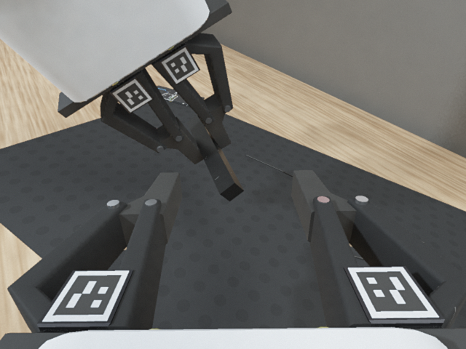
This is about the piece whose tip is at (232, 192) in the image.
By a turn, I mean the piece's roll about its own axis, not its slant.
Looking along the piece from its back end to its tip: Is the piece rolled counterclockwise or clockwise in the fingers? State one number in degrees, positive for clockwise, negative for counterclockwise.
+8.8
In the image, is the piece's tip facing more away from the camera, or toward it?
Toward
